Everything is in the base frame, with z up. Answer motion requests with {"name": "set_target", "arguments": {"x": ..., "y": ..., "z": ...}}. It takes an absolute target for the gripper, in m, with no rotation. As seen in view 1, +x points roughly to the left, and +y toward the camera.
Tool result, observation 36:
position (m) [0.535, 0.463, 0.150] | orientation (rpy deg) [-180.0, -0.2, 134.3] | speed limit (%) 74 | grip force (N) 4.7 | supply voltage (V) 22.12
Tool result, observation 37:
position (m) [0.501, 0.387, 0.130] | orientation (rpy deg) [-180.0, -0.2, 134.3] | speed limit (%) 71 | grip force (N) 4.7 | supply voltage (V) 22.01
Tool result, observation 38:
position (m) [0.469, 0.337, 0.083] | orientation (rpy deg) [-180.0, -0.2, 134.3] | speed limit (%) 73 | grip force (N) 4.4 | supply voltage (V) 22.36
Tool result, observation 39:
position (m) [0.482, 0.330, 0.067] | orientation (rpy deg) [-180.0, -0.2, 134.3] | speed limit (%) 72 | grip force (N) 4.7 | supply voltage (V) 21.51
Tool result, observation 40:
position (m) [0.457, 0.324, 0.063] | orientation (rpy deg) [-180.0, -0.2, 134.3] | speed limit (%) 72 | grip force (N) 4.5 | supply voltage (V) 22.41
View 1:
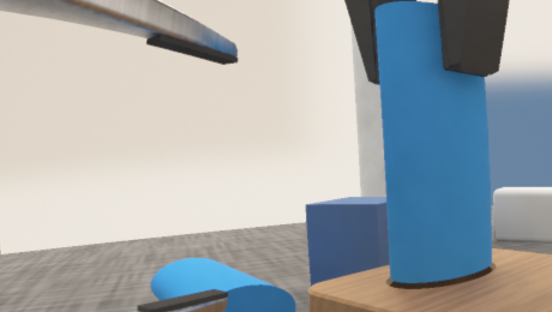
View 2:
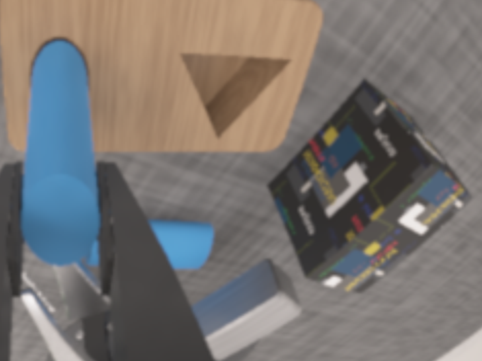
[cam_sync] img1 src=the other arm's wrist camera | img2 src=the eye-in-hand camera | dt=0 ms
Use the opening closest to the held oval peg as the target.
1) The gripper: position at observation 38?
[0.469, 0.337, 0.083]
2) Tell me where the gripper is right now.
[0.457, 0.324, 0.063]
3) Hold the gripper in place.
{"name": "set_target", "arguments": {"x": 0.457, "y": 0.324, "z": 0.063}}
